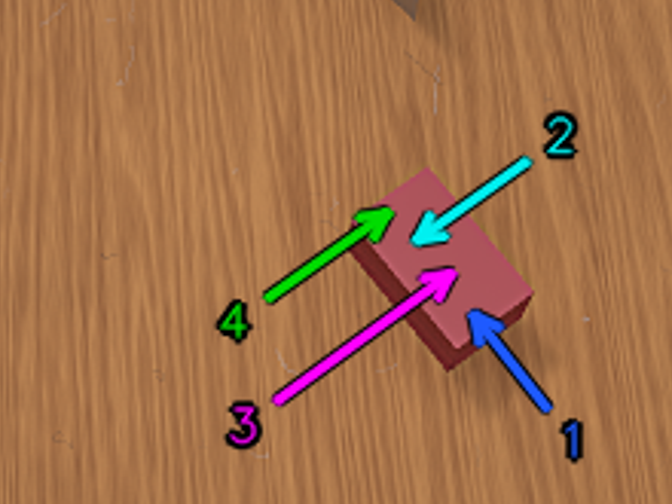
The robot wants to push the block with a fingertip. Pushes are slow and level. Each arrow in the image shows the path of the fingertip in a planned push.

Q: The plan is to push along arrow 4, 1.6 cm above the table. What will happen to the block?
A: It slides, and turns clockwise by about 25° (seen from above).

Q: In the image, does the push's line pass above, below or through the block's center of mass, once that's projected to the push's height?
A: Above it

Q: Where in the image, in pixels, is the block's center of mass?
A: (437, 270)

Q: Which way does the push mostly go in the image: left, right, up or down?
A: right

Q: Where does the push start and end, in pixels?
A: From (268, 297) to (386, 213)
